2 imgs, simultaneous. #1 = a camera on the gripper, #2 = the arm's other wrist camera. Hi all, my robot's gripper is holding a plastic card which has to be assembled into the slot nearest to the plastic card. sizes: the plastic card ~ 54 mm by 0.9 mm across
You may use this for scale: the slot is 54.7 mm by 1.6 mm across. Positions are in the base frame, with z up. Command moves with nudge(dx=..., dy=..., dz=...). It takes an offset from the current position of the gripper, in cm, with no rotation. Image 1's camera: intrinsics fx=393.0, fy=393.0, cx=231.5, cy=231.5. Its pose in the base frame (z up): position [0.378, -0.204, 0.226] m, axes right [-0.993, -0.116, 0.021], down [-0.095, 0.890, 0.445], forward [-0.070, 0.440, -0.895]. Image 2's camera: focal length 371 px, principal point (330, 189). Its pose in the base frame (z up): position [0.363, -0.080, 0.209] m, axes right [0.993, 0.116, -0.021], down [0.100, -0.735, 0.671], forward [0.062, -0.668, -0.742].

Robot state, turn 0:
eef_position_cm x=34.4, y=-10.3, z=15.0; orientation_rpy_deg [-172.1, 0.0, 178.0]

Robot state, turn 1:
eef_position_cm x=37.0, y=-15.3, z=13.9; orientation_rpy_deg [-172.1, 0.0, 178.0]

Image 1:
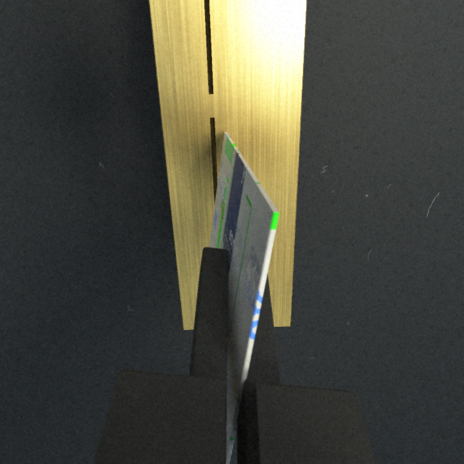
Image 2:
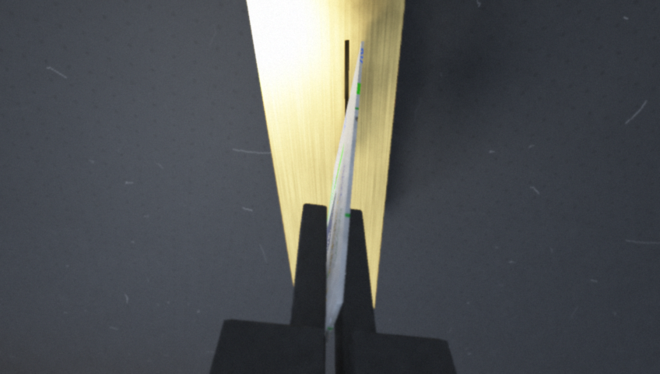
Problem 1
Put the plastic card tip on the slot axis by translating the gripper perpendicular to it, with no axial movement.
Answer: nudge(dx=0.0, dy=-0.4, dz=0.0)
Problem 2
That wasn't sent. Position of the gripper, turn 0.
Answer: x=34.4, y=-10.3, z=15.0
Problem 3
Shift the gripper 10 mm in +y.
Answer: nudge(dx=0.0, dy=1.0, dz=0.0)
